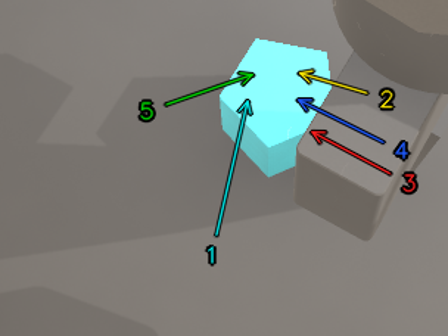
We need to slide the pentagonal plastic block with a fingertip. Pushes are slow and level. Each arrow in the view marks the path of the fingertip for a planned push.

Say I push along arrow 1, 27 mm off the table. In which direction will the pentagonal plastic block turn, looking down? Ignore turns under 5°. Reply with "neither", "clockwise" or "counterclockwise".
clockwise
